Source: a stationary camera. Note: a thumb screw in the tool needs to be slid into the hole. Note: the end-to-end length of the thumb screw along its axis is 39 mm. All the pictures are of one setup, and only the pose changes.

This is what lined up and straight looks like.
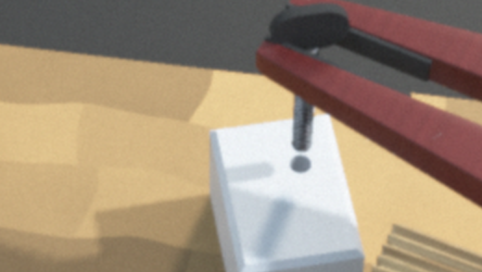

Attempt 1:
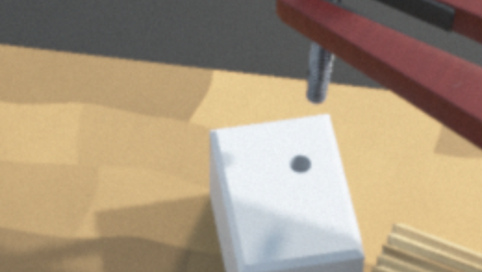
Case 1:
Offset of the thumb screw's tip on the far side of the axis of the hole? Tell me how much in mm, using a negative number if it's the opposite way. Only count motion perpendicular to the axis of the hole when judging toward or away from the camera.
4
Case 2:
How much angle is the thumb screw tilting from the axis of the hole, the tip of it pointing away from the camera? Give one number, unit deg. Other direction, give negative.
0.9

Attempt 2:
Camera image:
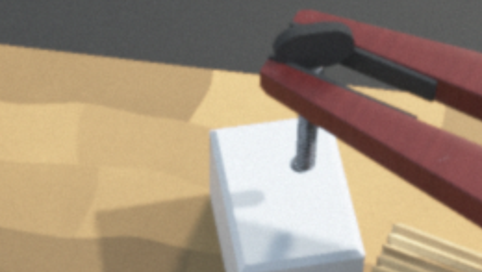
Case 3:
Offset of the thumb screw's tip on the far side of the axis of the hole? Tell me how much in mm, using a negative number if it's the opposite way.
-6
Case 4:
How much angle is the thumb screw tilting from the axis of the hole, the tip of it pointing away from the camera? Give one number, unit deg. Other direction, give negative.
0.0

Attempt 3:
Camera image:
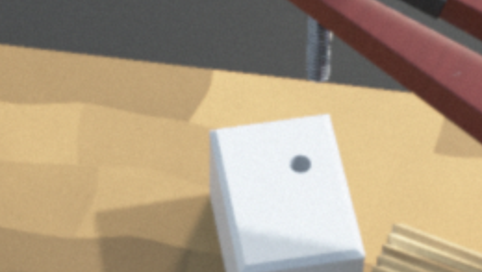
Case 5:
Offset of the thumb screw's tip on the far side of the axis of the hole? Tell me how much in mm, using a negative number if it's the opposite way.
-1
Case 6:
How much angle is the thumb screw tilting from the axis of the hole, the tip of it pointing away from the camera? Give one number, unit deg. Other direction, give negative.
-2.7

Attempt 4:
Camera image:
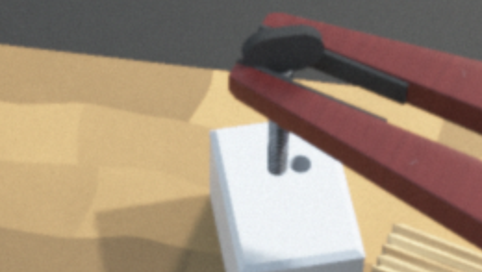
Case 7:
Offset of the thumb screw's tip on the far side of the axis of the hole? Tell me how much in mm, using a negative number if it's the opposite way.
-9
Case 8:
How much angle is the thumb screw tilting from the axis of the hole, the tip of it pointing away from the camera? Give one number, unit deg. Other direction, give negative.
0.0

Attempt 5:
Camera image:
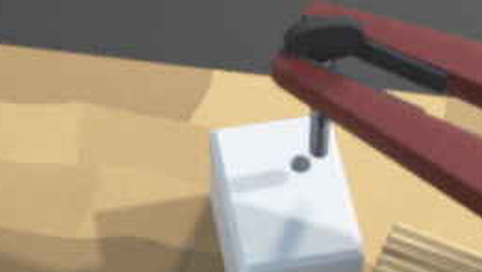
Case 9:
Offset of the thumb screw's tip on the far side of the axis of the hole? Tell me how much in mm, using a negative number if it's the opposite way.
-1
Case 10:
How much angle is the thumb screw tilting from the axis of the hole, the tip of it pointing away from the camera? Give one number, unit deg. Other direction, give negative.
2.1

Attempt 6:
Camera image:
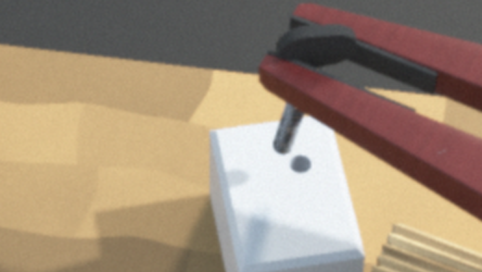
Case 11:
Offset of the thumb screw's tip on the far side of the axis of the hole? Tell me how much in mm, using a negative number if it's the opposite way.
-2
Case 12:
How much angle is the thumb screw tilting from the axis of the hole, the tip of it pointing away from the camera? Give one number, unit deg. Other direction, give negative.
5.2

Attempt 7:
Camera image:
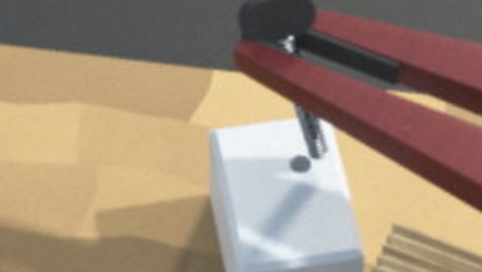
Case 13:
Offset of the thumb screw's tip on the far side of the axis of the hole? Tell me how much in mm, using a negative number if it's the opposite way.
1
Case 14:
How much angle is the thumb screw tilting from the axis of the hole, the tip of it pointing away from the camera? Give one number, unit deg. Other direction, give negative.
-9.4
